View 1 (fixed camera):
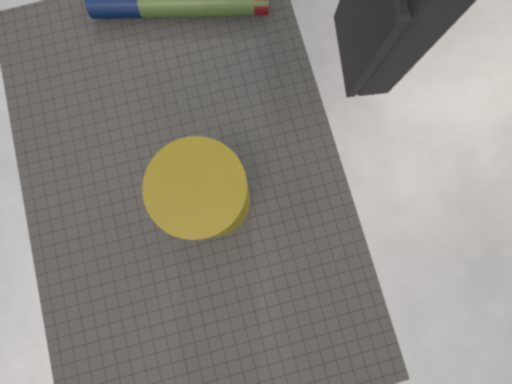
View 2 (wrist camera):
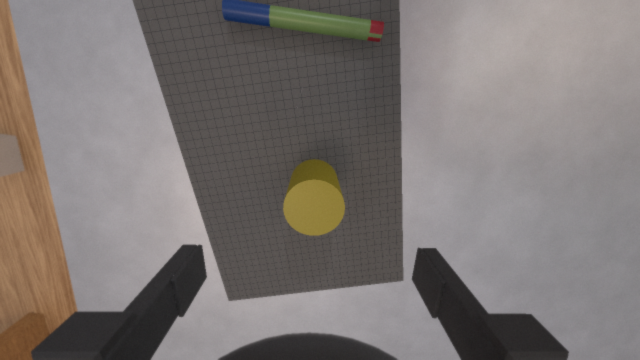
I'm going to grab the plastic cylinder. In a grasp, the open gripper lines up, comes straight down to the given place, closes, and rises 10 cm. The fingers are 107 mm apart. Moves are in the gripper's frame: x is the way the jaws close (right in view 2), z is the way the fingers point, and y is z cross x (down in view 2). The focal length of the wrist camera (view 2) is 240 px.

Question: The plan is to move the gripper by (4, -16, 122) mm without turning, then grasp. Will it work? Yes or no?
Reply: No

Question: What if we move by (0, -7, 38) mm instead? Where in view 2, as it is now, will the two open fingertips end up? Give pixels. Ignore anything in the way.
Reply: (229, 214) and (393, 217)

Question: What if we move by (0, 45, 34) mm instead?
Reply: (233, 283) and (385, 285)
